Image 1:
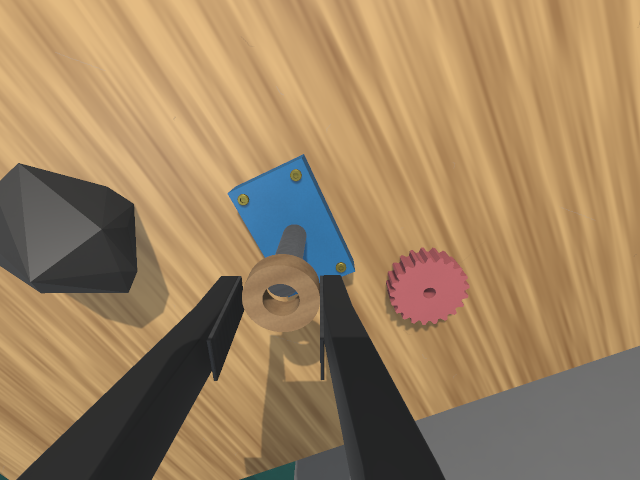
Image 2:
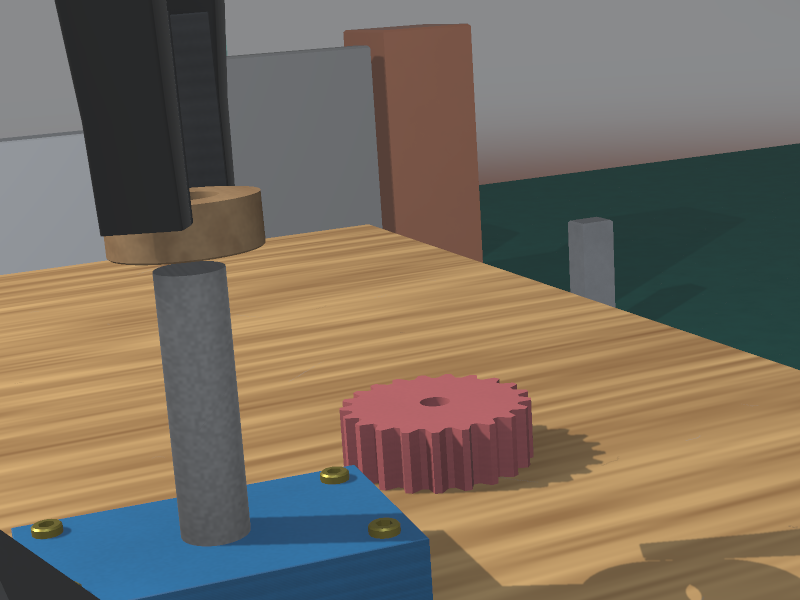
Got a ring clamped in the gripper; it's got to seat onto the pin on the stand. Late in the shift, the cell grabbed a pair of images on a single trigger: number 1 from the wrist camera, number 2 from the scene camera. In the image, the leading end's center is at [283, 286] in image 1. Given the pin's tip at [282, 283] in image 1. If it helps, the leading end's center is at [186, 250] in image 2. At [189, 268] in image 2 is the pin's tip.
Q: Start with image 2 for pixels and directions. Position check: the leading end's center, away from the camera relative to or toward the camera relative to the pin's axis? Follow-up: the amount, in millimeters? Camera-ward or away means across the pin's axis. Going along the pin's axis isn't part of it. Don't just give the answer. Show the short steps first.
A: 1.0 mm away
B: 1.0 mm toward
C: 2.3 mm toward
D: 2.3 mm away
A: Image 2: leading end at [186, 250], pin at [189, 268]
Image 1: leading end at [283, 286], pin at [282, 283]
Let g be the gap along the axis, d the offset away from image 2's camera, and s the offset to the right in image 2
s ≈ -0.1 mm
In image 2 it looks 2.8 mm out along the axis: 0.98 g + 0.19 d = 2.8
In image 1 it looks 0.8 mm across the axis (right is positive): 0.87 d + 0.5 s = 0.8
Solving: g = 2.7 mm, d = 1.0 mm
So: A
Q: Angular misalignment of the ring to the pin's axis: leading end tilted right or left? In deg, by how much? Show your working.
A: Leading end at [186, 250]
10 mm back along its center line: [179, 186]
If it were straight, that would be at [180, 186]
The difference has a component of 0.8 px left
At about 6.57 px/mm, that's 0.8 / 6.57 = 0.1 mm
Its tail end leans asin(0.1 / 10) = 1° that way, so its leading end points right
So: right, 1°
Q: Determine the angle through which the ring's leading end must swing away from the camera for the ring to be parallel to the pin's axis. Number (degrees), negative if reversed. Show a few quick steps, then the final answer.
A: If it were straight, the ring would be seen about 80° from end-on
It's seen about 82° from end-on
Its tail end leans 82 - 80 = 2° away from the camera, so its leading end points toward the camera
So: +2
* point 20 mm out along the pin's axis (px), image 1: [272, 319]
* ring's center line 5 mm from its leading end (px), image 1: [282, 294]
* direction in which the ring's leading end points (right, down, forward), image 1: [0.00, -0.38, 0.93]
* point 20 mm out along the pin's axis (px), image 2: [176, 139]
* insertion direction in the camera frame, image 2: [0.06, 0.97, 0.23]
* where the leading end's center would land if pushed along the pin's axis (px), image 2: [188, 267]
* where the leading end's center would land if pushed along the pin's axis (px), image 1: [284, 282]
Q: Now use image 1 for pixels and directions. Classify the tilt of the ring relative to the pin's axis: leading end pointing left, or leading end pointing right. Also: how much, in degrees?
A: left, 1°
